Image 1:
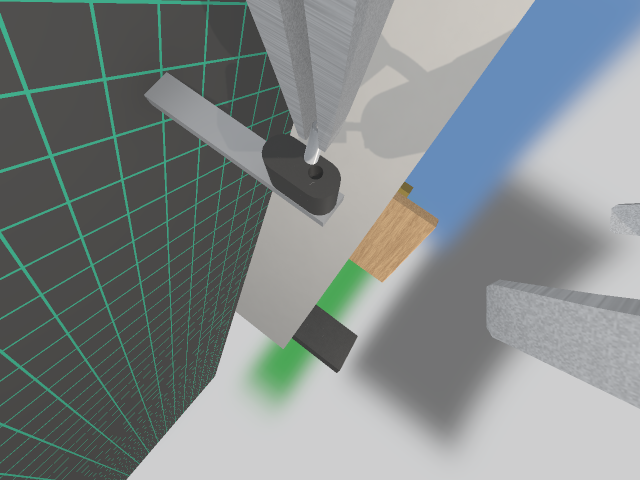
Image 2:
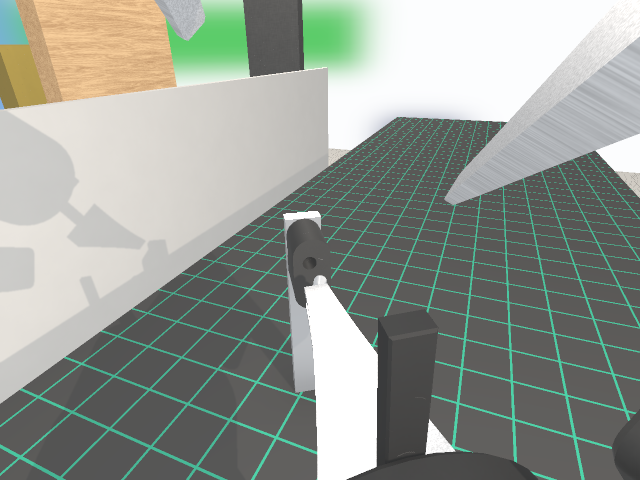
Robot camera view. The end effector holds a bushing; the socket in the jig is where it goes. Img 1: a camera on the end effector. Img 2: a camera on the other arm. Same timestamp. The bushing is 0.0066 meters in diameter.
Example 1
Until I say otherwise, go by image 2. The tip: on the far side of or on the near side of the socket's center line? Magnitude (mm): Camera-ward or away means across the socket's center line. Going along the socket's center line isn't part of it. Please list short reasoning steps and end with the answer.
Image 2: tip at [320, 280], socket at [309, 263]
Image 1: tip at [310, 158], socket at [315, 172]
Let g be the gap along the axis, d the offset away from image 2's camera, and s the offset to the right in image 2
s ≈ 2.1 mm
In image 2 it looks 10.3 mm out along the axis: 0.52 g + 0.86 d - 0.01 s = 10.3
In image 1 it looks -2.1 mm across the axis (right is positive): -0.93 d - 0.36 s = -2.1
Solving: g = 17.5 mm, d = 1.4 mm
Final answer: 1.4 mm to the far side
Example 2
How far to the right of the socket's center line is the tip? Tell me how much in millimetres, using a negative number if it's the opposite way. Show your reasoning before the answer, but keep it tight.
Tip at [320, 280], socket at [309, 263]
Gap along the axis ≈ 17.5 mm
Pushed straight in, it lands at [314, 264]
Its miss has a component of 3.8 px right
Scale that way ≈ 1.81 px/mm
Offset = 3.8 / 1.81 = 2.1 mm
Final answer: 2.1
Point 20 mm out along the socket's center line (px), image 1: [315, 152]
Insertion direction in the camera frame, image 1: [-0.01, 0.21, 0.98]
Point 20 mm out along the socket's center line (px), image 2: [316, 282]
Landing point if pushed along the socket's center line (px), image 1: [311, 174]
